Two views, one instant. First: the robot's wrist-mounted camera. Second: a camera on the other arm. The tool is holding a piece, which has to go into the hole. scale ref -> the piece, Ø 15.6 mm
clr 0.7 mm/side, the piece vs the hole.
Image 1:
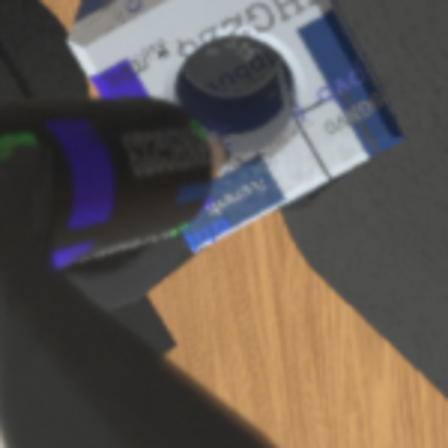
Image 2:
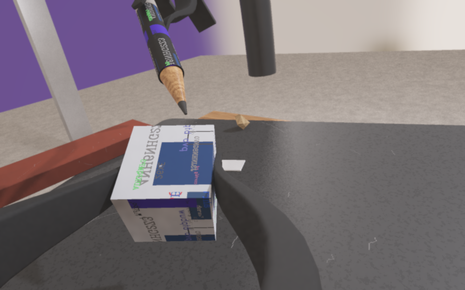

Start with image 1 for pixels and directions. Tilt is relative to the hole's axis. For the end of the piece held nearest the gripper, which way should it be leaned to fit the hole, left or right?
right

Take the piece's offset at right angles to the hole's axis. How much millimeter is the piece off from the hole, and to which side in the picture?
1.7 mm to the left

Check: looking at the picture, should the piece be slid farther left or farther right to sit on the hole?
Farther right

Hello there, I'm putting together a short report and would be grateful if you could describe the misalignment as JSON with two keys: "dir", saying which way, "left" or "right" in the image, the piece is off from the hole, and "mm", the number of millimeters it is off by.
{"dir": "left", "mm": 1.7}

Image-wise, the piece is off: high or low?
Low

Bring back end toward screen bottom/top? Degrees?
Toward screen bottom, 13°

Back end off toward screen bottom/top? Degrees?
Toward screen top, 13°

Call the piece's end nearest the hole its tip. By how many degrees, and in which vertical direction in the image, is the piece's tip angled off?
13° down
